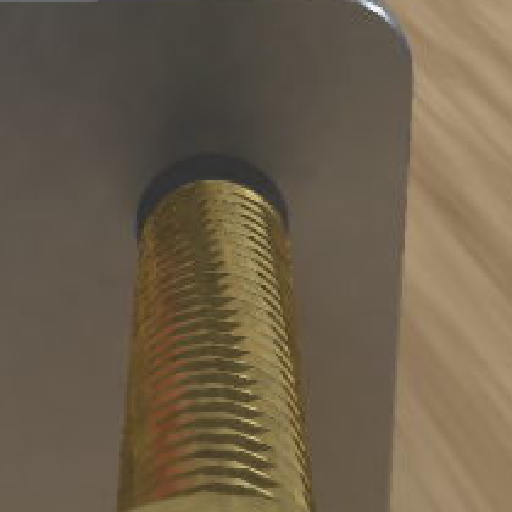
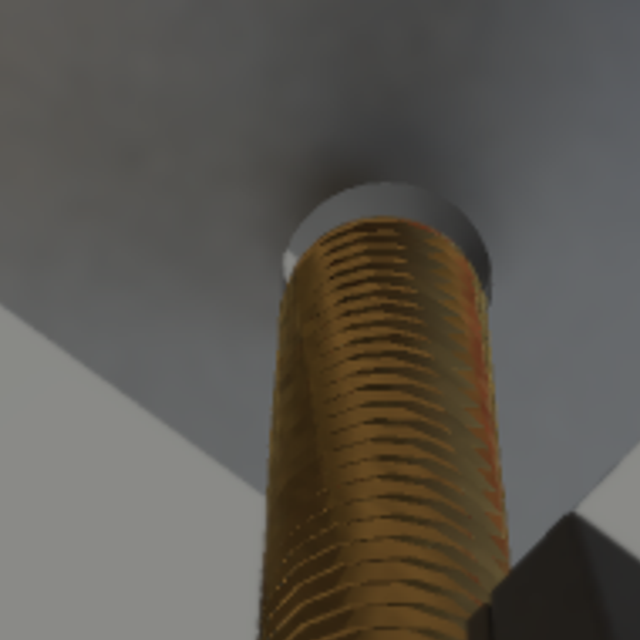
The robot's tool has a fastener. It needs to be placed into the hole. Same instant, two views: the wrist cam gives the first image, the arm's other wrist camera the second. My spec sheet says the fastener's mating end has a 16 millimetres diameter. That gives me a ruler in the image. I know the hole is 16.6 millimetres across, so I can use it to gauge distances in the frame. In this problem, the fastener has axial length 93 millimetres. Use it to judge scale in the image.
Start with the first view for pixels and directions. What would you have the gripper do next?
It's lined up and straight, so slide it straight in.
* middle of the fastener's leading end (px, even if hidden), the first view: [213, 249]
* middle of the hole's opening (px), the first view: [212, 228]
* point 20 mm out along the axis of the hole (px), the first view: [213, 306]
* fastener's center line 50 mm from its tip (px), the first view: [215, 482]
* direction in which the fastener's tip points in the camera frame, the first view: [0.01, -0.55, 0.84]
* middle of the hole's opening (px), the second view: [386, 284]
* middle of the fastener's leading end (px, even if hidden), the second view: [383, 309]
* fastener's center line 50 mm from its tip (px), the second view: [387, 636]
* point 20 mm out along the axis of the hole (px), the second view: [384, 390]
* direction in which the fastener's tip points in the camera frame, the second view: [0.01, -0.54, 0.84]
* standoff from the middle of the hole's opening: 5.2 mm
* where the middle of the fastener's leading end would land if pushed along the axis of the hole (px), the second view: [383, 284]
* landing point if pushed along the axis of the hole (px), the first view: [213, 230]
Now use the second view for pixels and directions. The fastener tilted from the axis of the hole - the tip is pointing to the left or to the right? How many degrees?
left, 1°
